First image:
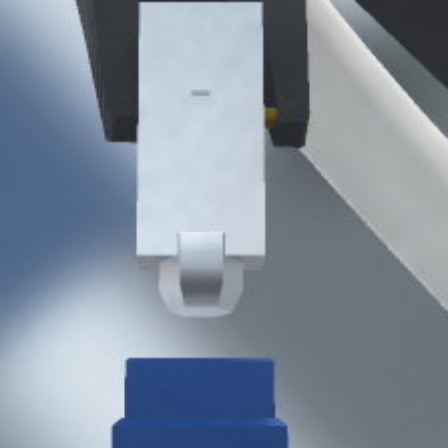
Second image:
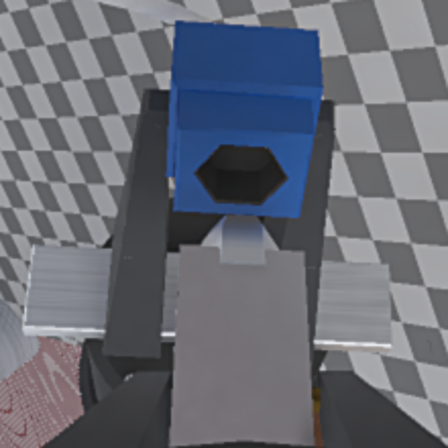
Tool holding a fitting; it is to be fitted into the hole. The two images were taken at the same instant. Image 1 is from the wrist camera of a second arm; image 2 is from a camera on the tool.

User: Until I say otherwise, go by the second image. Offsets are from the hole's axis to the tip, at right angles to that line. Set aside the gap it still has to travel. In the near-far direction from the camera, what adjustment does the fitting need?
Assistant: Move it nearer the camera.
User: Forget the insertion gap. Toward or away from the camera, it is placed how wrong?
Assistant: Too far away from the camera
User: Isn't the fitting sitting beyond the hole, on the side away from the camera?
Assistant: Yes
